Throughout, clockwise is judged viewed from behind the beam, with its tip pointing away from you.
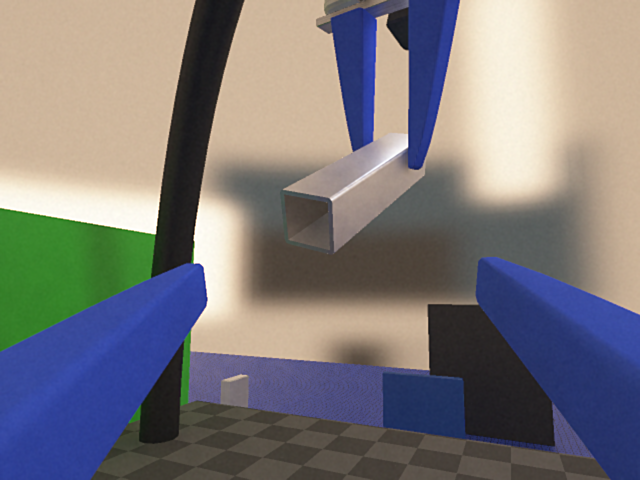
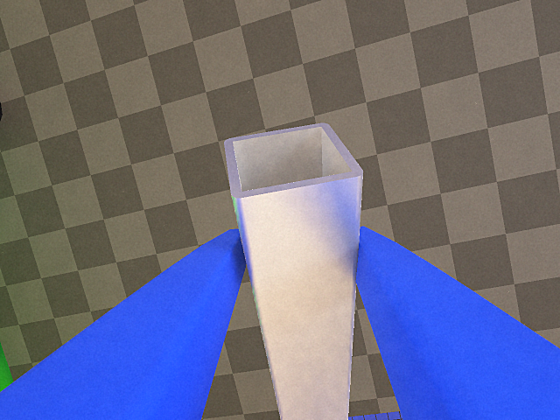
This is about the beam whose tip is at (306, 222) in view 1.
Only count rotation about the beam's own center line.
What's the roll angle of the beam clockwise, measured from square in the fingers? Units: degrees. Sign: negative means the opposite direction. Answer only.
-12
